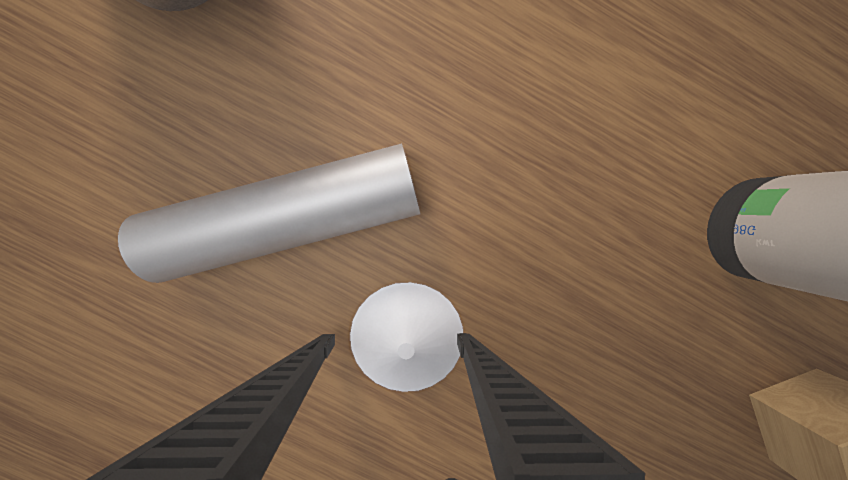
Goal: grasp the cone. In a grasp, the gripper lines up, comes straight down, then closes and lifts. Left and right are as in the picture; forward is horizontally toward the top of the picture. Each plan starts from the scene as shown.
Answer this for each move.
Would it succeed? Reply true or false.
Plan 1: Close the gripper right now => false
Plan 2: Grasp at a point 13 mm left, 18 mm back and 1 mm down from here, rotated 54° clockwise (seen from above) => false
